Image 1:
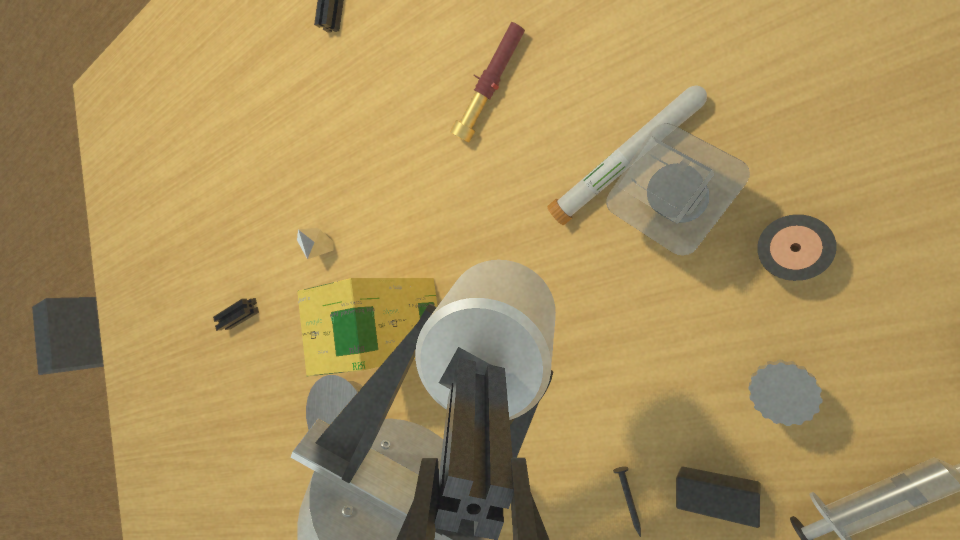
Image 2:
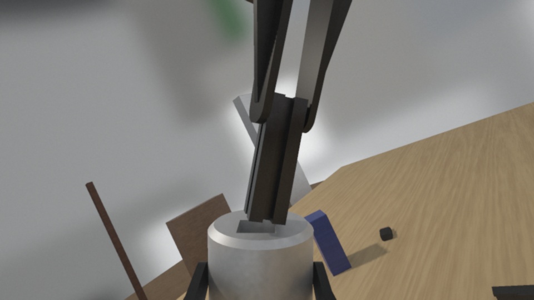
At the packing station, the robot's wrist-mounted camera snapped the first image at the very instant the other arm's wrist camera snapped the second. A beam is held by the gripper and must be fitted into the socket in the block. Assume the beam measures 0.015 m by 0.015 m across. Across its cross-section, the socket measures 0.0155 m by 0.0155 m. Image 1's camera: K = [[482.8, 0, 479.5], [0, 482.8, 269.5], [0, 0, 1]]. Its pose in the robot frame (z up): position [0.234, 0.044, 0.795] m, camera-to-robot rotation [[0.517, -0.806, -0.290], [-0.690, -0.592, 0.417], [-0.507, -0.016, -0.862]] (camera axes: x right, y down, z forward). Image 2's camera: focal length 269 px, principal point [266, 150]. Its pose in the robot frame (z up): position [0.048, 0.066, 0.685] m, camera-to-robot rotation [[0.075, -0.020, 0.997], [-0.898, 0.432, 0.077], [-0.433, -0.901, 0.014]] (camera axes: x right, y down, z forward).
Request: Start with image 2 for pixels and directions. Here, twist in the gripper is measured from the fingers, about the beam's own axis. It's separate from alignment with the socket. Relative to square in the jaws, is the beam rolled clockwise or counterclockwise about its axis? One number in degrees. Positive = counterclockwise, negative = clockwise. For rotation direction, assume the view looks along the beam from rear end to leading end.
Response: -14.9

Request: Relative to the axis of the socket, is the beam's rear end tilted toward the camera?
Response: No

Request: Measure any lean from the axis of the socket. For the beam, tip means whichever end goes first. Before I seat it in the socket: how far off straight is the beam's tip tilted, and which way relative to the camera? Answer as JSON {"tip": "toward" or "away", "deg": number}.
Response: {"tip": "toward", "deg": 1.9}

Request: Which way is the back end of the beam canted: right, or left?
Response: It's canted right.

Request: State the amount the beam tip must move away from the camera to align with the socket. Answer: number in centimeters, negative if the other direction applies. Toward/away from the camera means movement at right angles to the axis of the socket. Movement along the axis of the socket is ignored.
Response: -0.12

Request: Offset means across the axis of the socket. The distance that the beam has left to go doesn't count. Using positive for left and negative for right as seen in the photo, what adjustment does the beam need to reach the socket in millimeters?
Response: +2.8 mm

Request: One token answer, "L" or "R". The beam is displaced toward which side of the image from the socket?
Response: R

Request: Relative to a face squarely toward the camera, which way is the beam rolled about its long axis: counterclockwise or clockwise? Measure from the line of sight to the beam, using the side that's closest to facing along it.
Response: Counterclockwise

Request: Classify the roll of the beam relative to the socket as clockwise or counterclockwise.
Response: Counterclockwise
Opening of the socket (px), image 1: [468, 376]
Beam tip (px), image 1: [476, 382]
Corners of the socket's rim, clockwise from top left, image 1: [458, 346], [500, 369], [479, 405], [438, 382]
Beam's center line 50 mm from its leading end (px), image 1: [473, 507]
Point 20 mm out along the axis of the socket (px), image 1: [455, 410]
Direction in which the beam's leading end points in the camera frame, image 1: [0.00, -0.33, 0.94]
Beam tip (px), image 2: [263, 217]
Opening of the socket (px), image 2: [256, 226]
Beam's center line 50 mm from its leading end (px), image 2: [284, 99]
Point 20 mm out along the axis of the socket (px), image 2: [256, 178]
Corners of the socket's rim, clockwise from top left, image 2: [240, 219], [274, 219], [276, 233], [235, 233]
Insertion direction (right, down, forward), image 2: [0.00, 1.00, 0.07]
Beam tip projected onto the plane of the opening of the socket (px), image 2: [263, 224]
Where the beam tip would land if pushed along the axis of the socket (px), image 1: [478, 377]

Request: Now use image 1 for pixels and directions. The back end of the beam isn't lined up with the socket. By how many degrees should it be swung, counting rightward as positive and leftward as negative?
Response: -10.4°

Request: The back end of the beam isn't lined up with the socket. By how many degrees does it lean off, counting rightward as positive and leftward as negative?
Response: +10.4°
